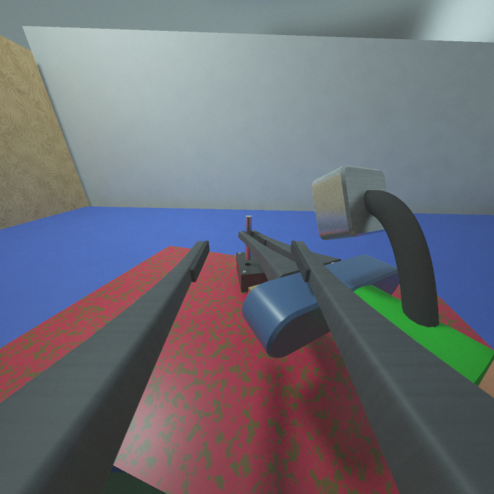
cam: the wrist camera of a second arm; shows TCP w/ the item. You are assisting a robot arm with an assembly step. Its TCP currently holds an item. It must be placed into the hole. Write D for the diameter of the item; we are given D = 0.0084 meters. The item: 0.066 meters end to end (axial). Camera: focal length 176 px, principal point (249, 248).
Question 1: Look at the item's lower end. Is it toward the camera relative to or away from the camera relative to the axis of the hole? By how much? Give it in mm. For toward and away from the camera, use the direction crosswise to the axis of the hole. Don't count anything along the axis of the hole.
Unclear from this view: somewhere between 6.0 mm toward and 7.0 mm away. I'd look again from closer, or from another side.
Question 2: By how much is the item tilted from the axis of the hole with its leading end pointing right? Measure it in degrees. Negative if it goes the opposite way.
0
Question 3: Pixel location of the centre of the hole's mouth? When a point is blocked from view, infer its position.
(247, 264)
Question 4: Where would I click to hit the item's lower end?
(248, 259)
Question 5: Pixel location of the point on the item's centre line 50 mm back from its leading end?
(248, 227)
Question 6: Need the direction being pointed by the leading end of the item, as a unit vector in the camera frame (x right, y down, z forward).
[-0.02, 0.90, 0.44]
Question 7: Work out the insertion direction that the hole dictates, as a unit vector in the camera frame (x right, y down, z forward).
[-0.02, 0.90, 0.44]
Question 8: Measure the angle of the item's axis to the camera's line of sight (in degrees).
61°
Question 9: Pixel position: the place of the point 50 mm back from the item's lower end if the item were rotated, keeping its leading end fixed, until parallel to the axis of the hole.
(248, 227)
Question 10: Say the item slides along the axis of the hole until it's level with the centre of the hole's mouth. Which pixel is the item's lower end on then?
(247, 264)
